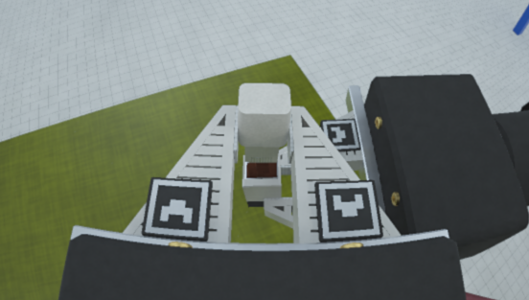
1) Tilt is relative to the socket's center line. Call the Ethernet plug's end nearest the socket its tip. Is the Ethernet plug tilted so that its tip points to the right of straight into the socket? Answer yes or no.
no
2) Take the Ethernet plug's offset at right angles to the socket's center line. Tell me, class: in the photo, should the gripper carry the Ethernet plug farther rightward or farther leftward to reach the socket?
It should carry it farther leftward.
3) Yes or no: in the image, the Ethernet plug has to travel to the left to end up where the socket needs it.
Yes
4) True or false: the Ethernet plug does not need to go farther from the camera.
True
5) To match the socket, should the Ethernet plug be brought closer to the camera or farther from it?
Closer
